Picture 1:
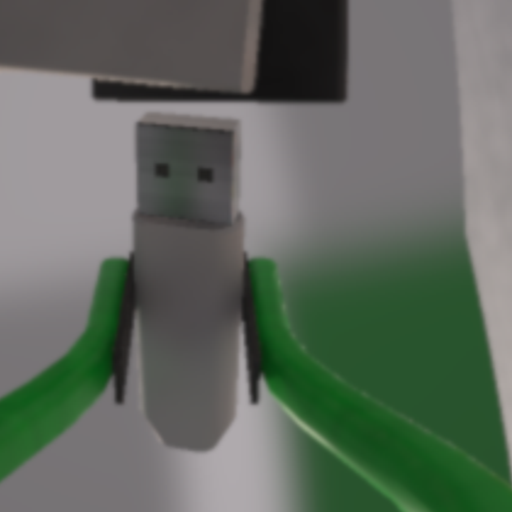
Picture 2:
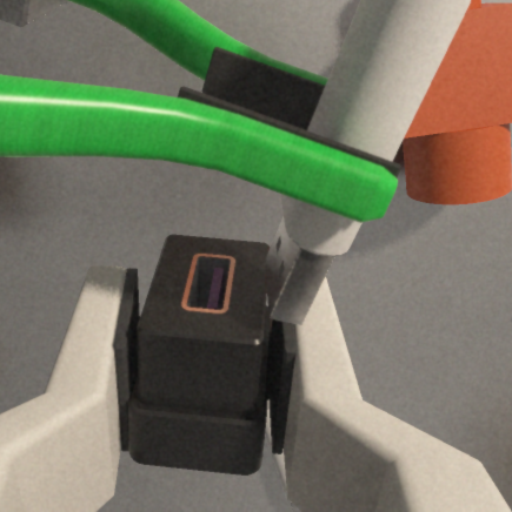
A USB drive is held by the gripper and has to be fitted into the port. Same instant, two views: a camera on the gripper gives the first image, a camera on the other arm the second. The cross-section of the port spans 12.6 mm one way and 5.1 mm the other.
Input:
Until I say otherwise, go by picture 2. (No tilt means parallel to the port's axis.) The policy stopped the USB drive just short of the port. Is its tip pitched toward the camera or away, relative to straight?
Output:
Its tip is pitched away from the camera.

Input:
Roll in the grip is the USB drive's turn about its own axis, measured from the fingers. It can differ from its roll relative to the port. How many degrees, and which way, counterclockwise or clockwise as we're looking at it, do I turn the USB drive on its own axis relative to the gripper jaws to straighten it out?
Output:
14 degrees clockwise

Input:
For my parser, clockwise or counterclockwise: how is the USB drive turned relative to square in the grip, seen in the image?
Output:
counterclockwise

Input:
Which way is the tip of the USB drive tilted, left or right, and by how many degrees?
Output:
Left, 14 degrees

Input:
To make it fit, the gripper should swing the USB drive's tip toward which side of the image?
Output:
Right

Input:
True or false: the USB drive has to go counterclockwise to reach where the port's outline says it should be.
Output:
False.

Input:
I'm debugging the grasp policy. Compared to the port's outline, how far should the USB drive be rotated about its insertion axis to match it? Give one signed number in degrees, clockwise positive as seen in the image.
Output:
7°

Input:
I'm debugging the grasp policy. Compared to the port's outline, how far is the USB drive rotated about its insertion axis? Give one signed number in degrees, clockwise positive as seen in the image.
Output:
-7°

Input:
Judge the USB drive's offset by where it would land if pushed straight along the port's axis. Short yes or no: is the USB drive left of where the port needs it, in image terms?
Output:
No

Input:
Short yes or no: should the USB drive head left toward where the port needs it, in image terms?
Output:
Yes

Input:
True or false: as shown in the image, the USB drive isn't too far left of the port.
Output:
True

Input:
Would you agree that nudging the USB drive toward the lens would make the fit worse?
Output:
Yes

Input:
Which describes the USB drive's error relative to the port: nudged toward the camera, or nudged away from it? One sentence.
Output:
It's nudged toward the camera.
